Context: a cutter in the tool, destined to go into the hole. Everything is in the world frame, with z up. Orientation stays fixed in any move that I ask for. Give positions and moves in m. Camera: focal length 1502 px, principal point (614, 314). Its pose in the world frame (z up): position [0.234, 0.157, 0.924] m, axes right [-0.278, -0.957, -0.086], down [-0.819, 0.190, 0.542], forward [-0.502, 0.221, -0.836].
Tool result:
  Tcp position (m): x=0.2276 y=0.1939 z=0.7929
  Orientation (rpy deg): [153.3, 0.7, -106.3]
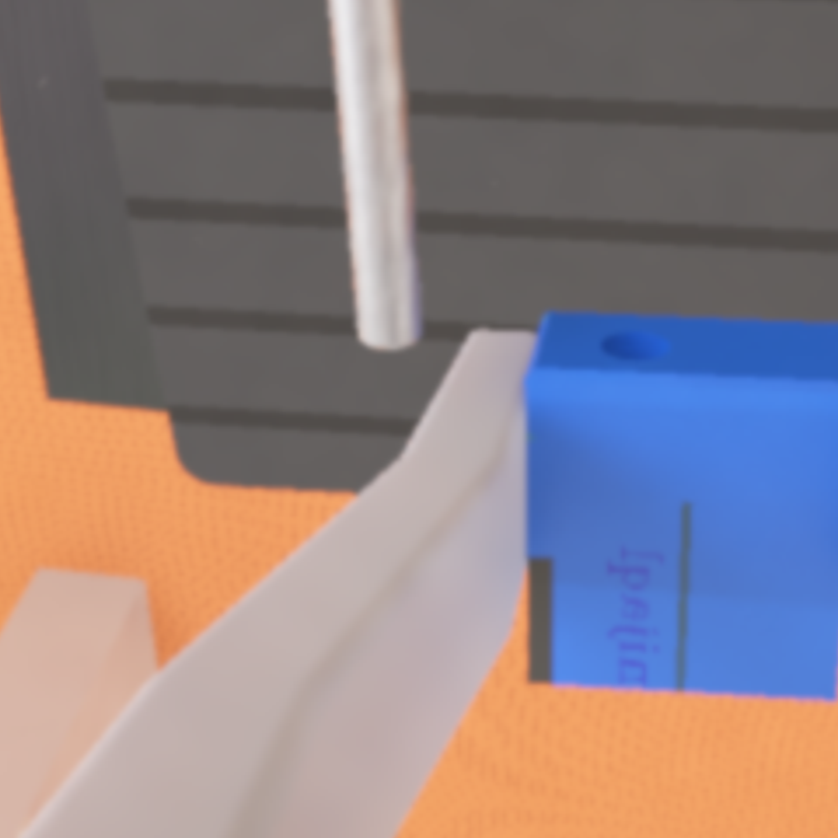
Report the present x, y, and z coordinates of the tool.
x=0.2276 y=0.1939 z=0.7929
